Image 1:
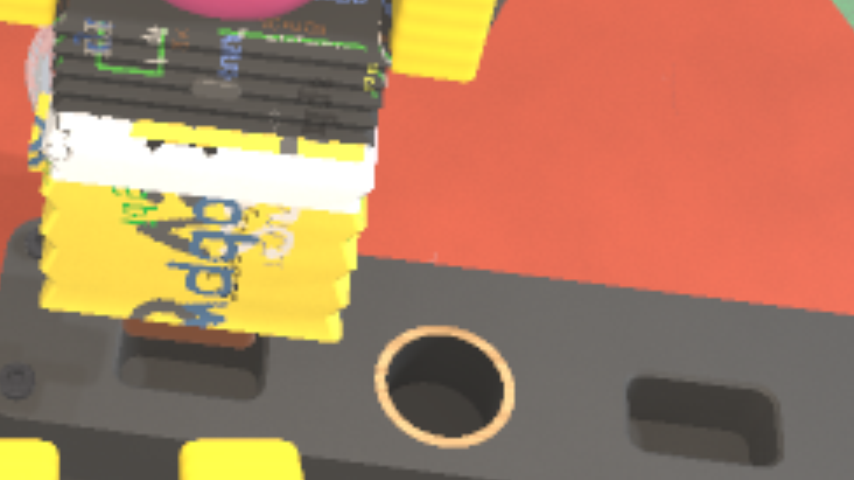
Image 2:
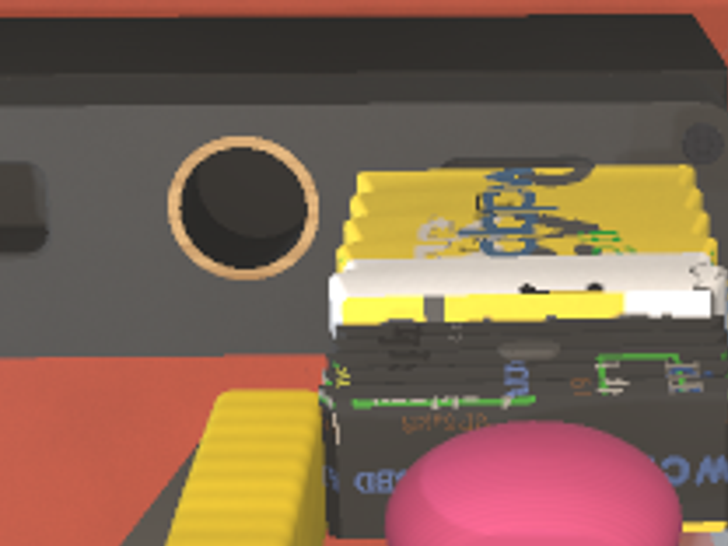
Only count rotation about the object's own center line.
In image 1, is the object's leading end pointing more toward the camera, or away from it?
Away
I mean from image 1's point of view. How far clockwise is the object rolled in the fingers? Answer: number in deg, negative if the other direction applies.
-1.0
